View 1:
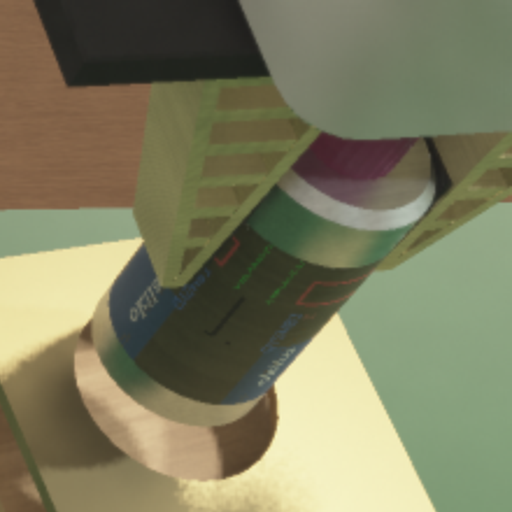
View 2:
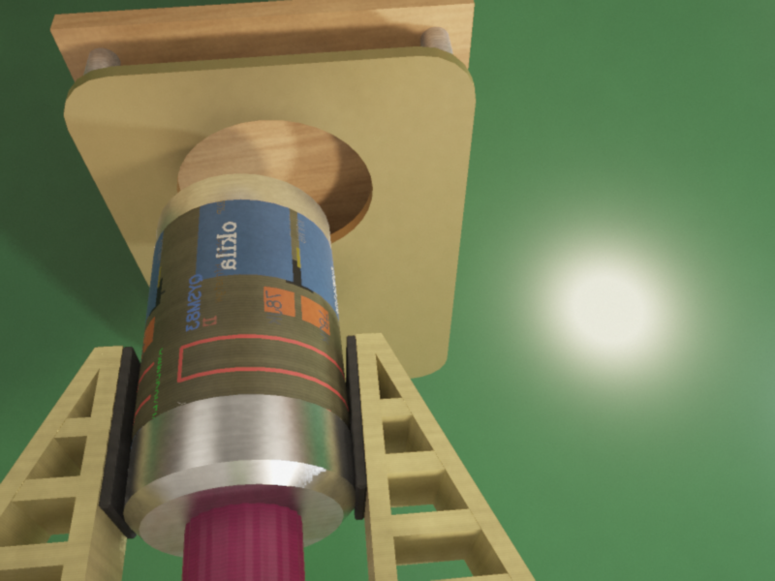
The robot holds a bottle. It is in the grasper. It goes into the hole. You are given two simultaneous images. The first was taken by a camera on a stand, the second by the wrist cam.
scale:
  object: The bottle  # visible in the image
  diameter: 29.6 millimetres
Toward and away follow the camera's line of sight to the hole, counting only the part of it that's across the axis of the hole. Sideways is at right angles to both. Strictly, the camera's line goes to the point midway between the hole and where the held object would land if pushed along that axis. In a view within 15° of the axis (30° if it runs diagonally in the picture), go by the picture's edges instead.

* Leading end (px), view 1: (171, 357)
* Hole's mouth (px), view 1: (177, 386)
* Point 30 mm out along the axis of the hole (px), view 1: (269, 284)
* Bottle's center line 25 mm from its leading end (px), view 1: (250, 261)
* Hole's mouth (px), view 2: (277, 194)
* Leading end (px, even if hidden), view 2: (245, 229)
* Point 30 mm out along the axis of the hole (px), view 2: (276, 331)
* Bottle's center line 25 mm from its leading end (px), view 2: (245, 345)
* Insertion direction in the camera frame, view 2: [-0.10, -0.81, 0.58]
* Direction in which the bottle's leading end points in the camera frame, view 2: [-0.14, -0.77, 0.63]
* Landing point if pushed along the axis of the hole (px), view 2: (246, 193)
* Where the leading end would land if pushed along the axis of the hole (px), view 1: (146, 385)

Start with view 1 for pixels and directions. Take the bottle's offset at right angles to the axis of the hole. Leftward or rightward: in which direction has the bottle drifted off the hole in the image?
Leftward

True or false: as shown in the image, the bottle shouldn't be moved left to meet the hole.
True

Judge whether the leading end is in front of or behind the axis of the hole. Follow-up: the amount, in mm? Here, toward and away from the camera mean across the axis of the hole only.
In front, 4.1 mm

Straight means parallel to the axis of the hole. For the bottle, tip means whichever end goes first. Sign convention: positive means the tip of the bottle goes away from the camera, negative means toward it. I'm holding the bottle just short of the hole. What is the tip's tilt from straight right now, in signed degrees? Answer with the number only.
-4
